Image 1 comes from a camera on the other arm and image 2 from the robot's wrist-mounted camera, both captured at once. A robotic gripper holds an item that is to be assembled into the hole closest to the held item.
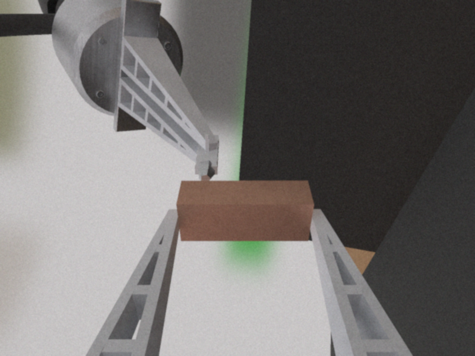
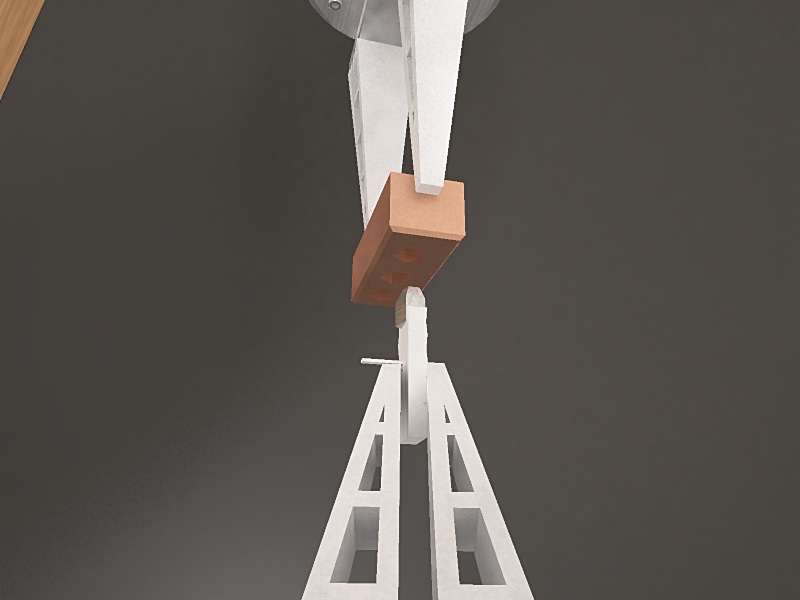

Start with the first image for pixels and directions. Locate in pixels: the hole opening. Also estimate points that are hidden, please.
(213, 195)

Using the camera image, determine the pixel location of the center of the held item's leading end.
(205, 178)

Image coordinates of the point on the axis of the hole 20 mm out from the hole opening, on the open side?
(215, 168)

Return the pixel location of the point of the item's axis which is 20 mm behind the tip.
(207, 154)

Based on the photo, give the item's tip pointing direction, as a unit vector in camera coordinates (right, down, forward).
[0.02, 0.58, -0.82]

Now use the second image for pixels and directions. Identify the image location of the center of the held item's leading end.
(412, 289)

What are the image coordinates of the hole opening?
(409, 255)

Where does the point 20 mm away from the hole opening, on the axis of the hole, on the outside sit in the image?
(409, 329)

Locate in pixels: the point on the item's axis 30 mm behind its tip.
(412, 411)

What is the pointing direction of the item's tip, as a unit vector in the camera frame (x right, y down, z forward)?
[0.00, -0.92, 0.38]

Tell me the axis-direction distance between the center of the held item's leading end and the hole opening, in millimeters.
11 mm

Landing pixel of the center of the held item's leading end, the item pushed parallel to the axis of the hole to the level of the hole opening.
(412, 248)

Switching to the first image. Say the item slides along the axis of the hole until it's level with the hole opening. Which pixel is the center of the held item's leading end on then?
(203, 194)

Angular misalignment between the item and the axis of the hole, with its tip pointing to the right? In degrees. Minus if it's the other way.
1

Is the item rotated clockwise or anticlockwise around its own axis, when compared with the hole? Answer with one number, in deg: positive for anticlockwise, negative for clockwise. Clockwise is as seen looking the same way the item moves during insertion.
1
